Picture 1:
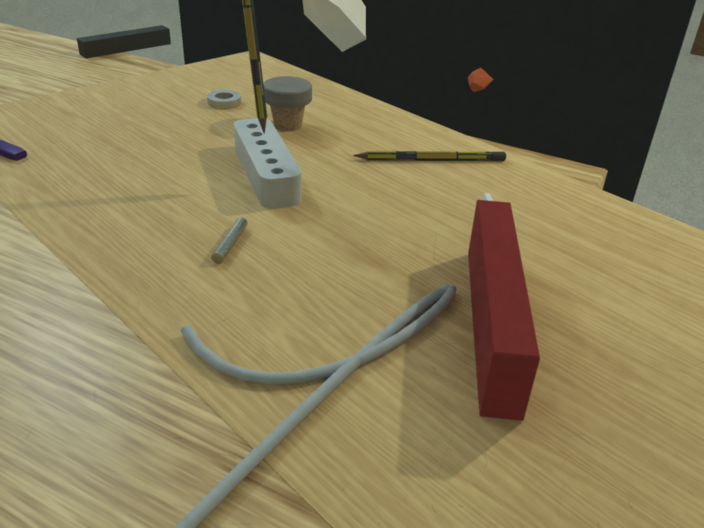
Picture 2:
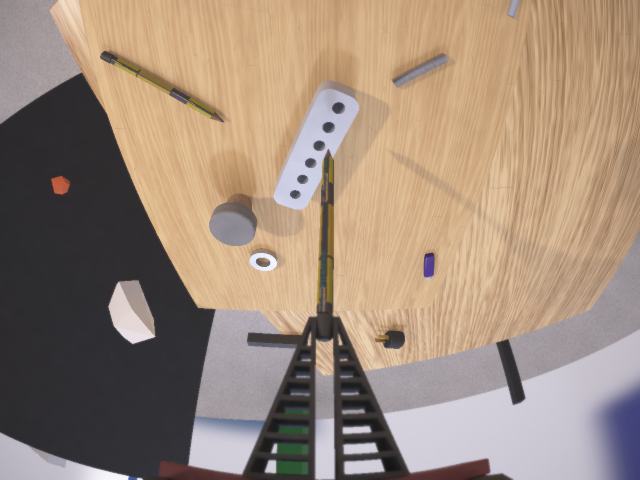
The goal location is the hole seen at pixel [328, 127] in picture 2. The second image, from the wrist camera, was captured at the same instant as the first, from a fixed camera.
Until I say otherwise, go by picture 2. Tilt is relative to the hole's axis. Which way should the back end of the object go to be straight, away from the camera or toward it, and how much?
Toward the camera, 11 degrees.

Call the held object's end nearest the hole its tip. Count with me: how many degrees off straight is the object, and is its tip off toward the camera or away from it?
11 degrees, toward the camera.

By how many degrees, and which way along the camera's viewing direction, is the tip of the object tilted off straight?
11° toward the camera

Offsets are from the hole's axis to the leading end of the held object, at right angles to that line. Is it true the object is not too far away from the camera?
No

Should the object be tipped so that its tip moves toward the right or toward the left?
Its tip should move toward the left.

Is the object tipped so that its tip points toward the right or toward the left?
Its tip points toward the right.
